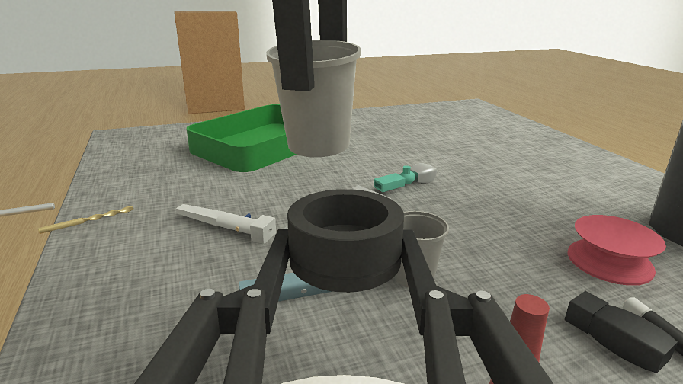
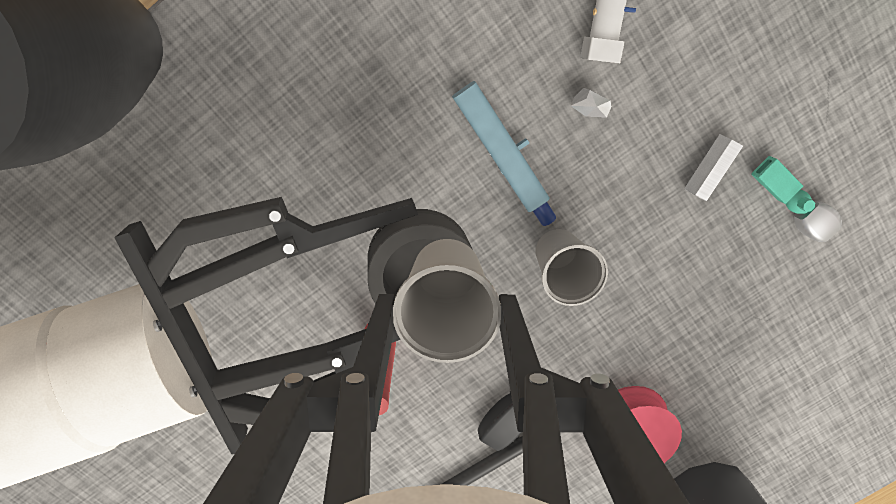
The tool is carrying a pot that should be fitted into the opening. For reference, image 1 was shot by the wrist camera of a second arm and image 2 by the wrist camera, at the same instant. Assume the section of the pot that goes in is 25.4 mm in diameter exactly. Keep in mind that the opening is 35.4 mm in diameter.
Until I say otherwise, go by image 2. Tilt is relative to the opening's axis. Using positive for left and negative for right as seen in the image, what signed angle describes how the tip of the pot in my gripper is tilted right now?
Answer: -7°
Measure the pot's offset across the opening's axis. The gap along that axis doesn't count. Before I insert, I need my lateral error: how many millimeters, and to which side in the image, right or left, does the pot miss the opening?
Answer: 9.9 mm, right
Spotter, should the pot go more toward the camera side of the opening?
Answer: No
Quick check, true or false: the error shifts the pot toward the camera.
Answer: True
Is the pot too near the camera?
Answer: Yes
